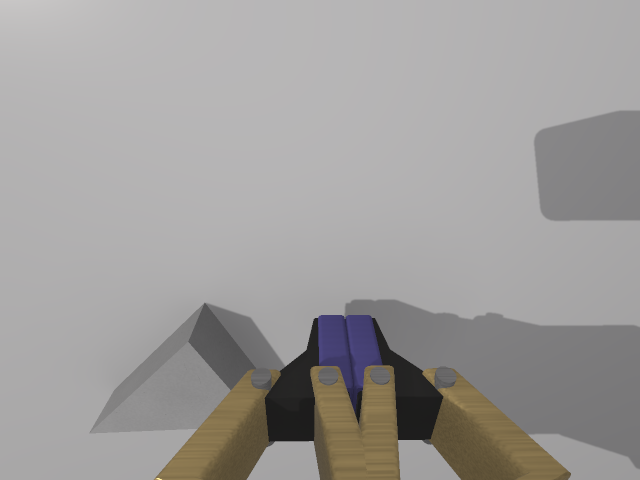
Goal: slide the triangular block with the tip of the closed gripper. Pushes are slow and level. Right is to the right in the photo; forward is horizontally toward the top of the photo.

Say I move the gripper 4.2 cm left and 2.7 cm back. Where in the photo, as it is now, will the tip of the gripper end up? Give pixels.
(215, 399)

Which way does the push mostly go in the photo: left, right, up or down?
left

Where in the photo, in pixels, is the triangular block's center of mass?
(187, 381)

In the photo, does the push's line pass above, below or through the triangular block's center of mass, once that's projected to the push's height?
Below it

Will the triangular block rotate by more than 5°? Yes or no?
Yes

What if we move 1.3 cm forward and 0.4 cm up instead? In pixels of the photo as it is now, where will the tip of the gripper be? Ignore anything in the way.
(346, 313)

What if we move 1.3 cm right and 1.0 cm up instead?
(394, 364)

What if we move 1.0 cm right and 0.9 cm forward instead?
(378, 316)

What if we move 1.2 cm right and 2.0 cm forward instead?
(388, 284)
